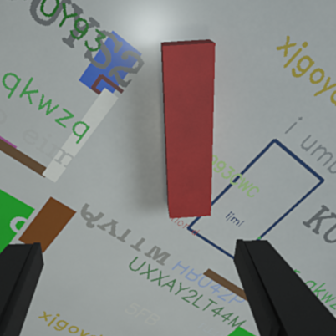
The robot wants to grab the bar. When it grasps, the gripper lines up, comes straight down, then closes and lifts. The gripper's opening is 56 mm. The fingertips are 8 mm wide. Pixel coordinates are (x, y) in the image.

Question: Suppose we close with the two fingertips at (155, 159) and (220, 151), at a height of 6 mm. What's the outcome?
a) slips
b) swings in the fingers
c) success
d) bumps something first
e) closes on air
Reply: c
